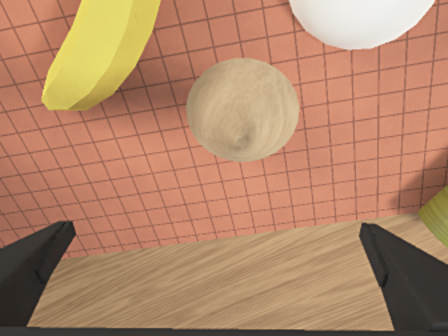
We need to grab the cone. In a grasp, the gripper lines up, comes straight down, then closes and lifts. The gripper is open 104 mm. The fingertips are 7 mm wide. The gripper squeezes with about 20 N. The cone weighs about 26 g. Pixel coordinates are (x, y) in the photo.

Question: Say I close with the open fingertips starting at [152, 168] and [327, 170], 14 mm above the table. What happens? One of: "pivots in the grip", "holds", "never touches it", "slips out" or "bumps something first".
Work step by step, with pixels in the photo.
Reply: Way in: clear.
Between the pads: nothing. They close 6 mm to the side of it.
Answer: never touches it
